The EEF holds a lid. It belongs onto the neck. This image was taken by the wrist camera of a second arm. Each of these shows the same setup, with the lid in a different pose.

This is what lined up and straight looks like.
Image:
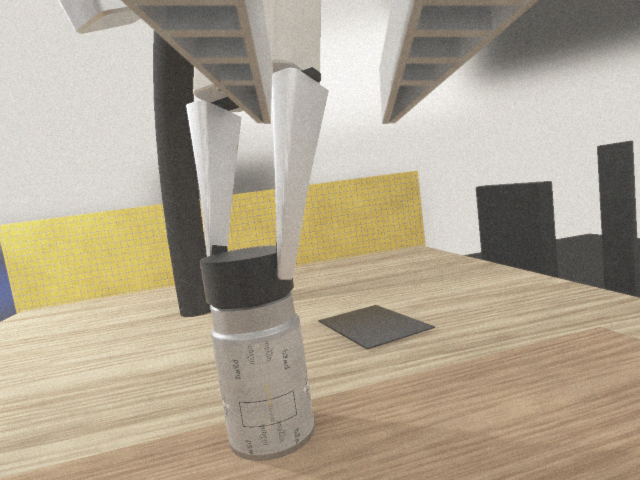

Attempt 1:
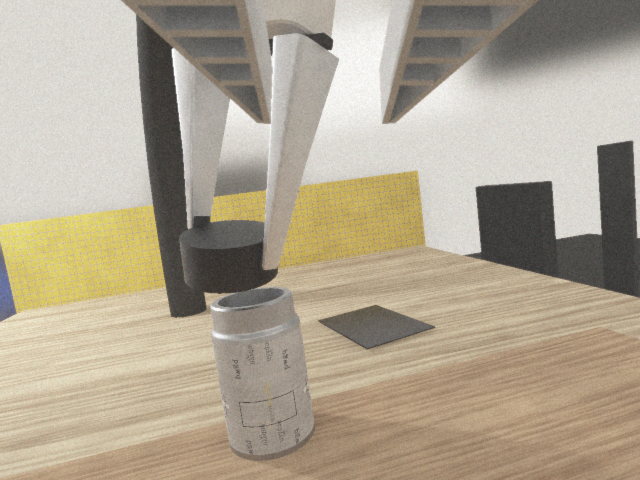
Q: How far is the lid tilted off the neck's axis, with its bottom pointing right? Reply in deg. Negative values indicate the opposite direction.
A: -4
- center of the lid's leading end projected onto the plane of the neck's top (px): (237, 303)
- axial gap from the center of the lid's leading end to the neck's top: 0.0194 m

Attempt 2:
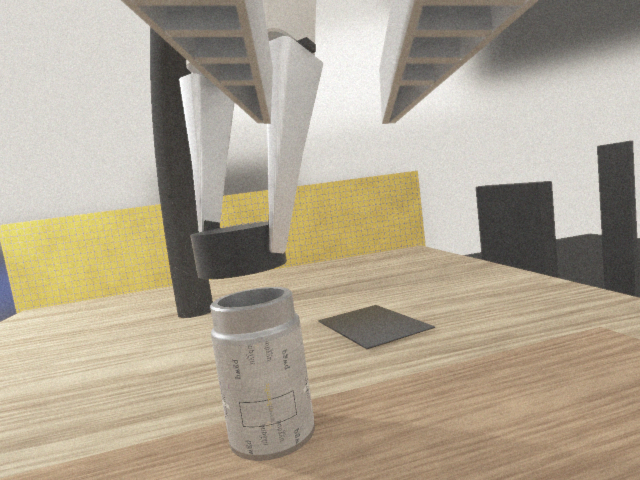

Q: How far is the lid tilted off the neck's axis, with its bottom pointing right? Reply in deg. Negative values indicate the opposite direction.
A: 1
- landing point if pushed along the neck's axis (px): (247, 298)
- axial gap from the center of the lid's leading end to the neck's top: 0.0203 m

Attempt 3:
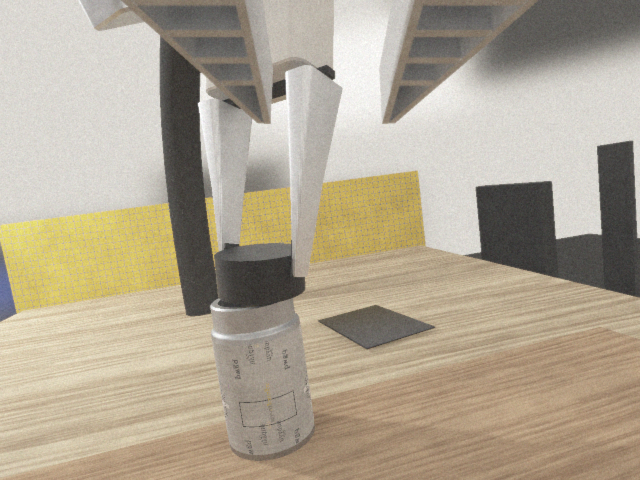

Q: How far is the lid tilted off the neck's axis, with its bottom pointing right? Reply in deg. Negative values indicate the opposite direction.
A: -4
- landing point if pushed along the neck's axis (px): (263, 295)
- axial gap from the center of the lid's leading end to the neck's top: 0.0029 m

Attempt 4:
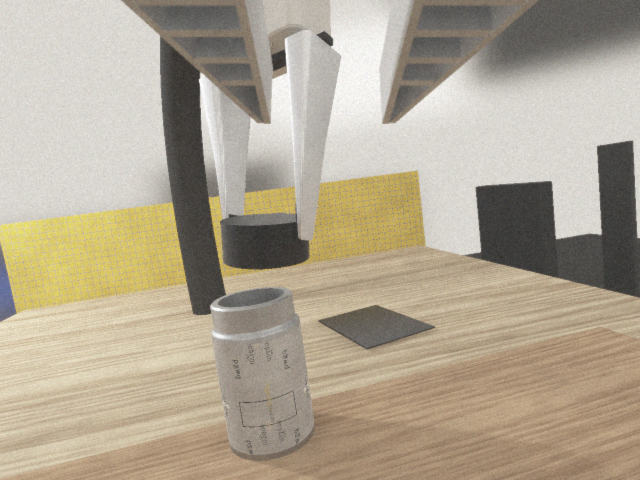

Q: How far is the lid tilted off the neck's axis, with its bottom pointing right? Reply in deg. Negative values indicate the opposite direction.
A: -5
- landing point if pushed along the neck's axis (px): (272, 292)
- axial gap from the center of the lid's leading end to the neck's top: 0.0235 m

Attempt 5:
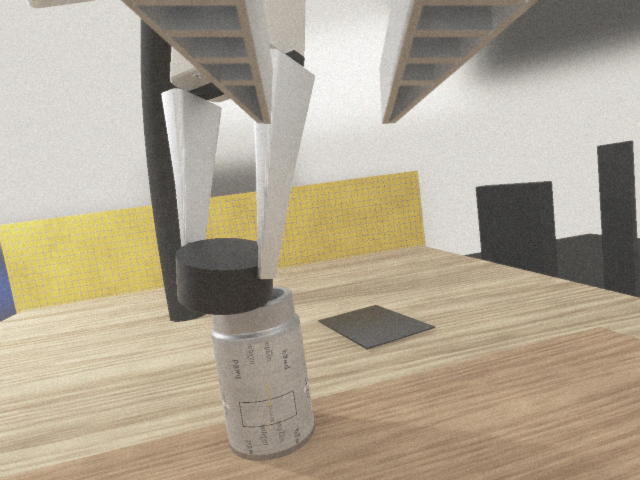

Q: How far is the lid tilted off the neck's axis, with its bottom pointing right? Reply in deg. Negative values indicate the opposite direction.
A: -8
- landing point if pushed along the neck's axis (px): (228, 306)
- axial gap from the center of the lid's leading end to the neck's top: 0.0084 m

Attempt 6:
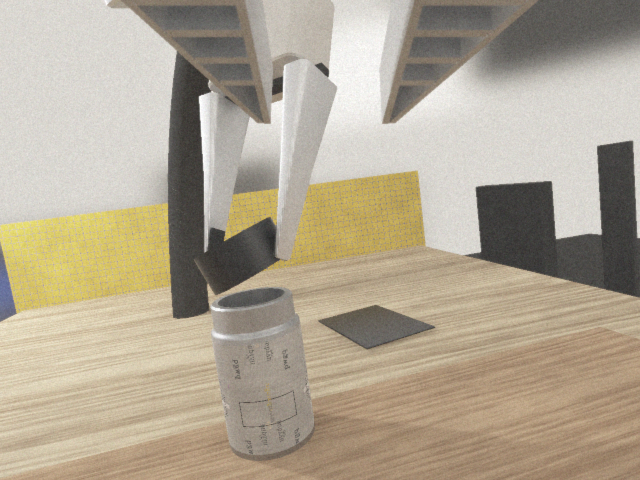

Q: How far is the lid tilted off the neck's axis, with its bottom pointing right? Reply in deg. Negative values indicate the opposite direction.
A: 21
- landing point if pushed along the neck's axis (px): (256, 294)
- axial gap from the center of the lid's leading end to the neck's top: 0.0153 m

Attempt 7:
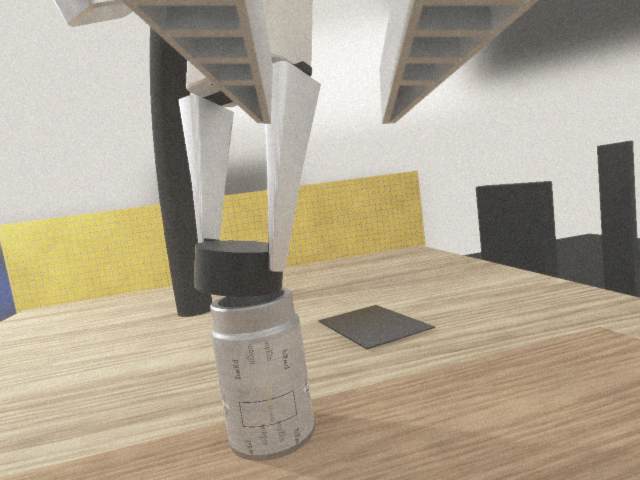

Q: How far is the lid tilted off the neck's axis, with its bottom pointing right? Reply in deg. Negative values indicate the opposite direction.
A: -10
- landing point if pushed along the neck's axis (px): (241, 297)
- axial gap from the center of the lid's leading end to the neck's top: 0.0080 m
